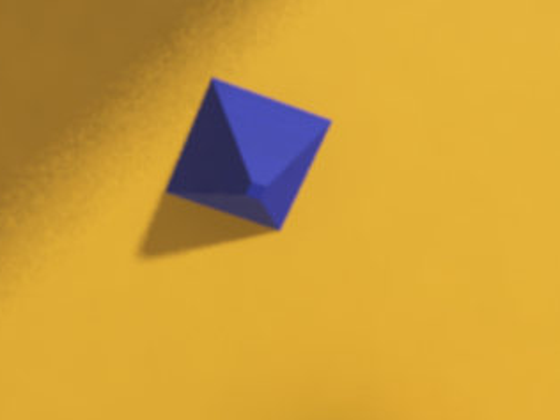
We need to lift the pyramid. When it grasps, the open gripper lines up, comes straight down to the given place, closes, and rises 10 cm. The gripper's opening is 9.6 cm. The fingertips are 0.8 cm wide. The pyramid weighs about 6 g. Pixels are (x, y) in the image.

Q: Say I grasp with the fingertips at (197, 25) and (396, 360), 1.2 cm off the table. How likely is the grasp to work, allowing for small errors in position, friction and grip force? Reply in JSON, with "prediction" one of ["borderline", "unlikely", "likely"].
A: {"prediction": "unlikely"}
